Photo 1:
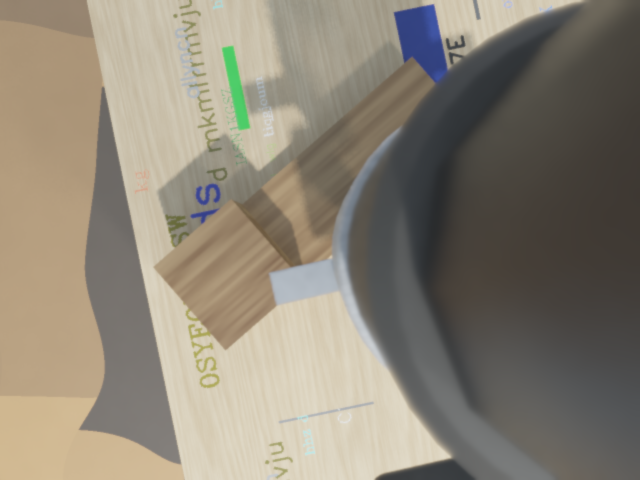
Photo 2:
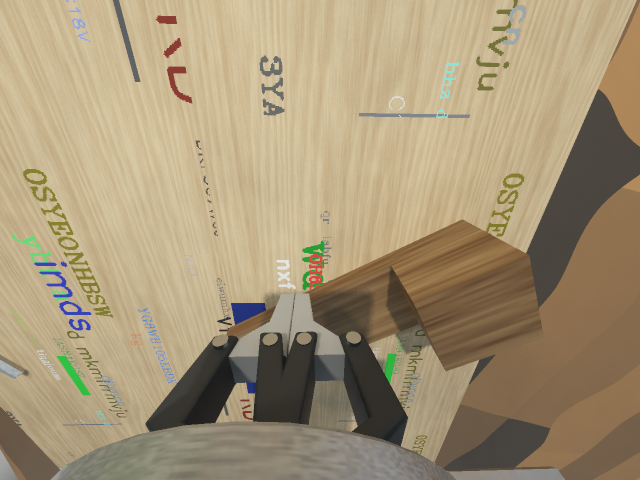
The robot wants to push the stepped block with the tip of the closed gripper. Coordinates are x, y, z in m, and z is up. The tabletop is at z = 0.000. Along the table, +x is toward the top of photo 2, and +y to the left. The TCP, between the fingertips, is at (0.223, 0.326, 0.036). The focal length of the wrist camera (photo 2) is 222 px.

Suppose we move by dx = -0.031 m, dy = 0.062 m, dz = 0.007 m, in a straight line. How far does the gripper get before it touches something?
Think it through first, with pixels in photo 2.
Path of the gripper's tip: (295, 304) to (158, 372)
Height above the table: 0.036 m to 0.043 m
Nothing is in the way.
Answer: All the way
